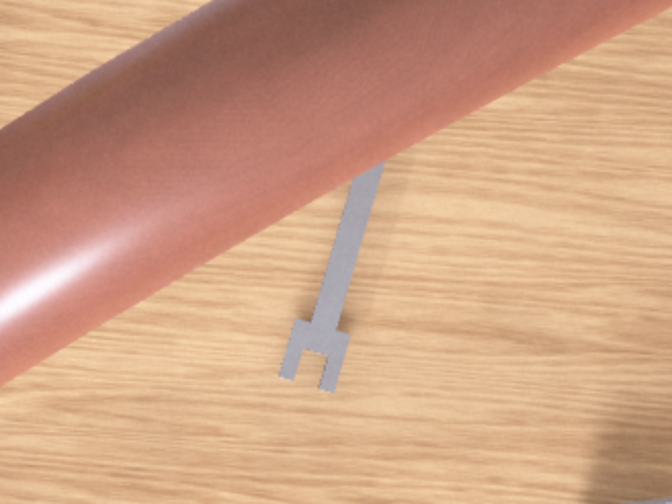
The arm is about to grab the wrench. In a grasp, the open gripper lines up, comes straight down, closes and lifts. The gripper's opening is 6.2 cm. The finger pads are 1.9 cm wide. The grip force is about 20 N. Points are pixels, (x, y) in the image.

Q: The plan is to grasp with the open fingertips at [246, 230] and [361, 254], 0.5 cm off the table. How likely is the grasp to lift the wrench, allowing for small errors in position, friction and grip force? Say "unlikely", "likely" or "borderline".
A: borderline
